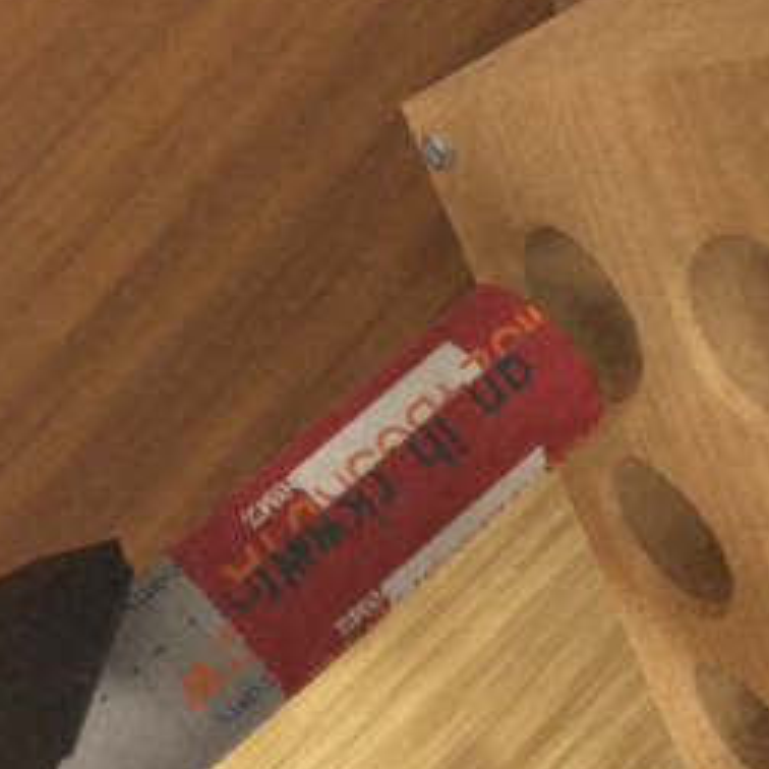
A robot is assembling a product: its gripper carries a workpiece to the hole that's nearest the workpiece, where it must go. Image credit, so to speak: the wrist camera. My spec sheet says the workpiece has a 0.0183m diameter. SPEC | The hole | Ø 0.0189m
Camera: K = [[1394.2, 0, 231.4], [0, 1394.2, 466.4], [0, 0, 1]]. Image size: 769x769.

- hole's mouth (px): [572, 313]
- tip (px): [539, 355]
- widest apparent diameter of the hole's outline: 182 px
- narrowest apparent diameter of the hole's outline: 84 px
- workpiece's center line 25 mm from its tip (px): [348, 519]
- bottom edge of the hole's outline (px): [621, 390]
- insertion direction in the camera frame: [0.84, -0.51, 0.20]
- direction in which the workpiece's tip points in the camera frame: [0.76, -0.64, 0.14]
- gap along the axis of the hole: 8 mm
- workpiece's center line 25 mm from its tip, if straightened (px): [328, 486]
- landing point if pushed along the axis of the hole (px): [606, 314]
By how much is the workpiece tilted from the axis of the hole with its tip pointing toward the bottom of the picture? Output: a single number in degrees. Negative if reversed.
-9
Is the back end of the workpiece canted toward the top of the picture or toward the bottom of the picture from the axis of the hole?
down
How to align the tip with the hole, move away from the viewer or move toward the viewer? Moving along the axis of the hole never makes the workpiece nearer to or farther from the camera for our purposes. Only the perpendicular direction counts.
away
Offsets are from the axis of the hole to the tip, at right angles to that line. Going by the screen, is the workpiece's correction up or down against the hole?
The correction is up on the screen.
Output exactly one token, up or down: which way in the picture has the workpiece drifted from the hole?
down
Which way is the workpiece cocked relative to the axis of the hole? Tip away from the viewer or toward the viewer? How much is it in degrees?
toward, 4 degrees
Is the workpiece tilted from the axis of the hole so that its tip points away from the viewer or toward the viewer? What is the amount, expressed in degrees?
toward, 4 degrees
